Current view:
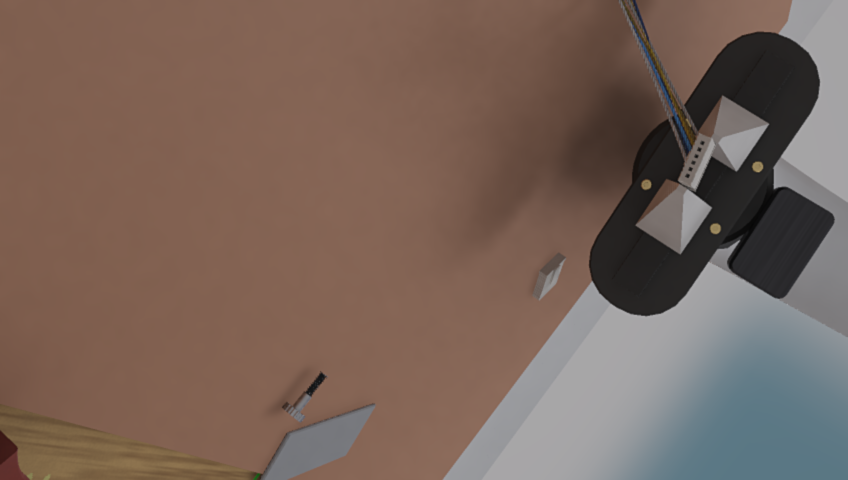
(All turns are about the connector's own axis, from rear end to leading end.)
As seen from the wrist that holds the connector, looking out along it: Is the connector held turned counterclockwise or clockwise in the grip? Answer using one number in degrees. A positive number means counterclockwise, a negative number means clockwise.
-10
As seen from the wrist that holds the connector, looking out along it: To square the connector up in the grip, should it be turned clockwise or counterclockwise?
counterclockwise
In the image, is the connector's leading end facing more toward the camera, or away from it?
toward
